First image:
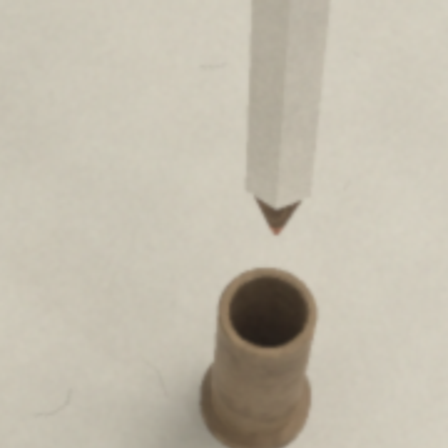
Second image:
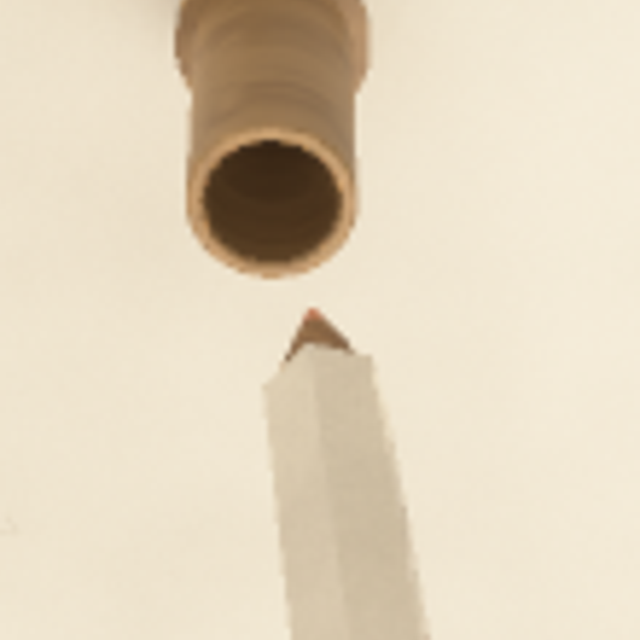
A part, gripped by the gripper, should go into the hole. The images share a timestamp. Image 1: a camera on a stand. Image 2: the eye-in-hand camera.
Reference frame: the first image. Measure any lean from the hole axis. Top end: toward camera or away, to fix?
toward
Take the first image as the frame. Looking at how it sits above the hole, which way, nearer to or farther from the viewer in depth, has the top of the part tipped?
Away from the viewer
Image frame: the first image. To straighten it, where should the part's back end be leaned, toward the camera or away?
It should be leaned toward the camera.
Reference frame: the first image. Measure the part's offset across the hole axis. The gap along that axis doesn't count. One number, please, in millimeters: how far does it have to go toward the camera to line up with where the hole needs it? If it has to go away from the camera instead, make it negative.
+3.7 mm
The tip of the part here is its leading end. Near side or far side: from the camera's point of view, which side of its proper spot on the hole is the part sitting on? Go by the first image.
Far side
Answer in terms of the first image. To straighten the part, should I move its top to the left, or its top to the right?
Top to the right
